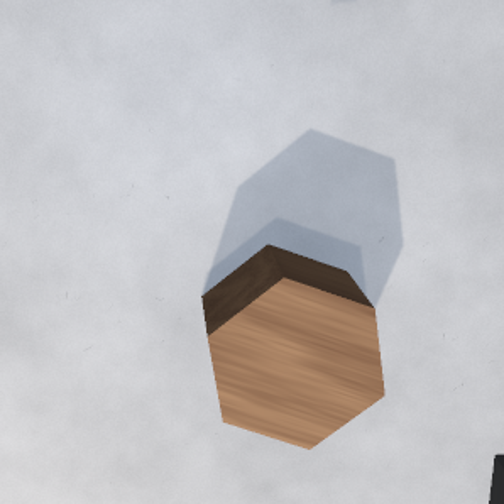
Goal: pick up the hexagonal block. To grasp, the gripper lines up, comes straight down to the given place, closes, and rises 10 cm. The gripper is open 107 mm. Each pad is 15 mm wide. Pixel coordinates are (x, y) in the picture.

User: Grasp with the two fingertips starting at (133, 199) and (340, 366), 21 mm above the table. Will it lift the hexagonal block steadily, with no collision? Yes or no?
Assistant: No
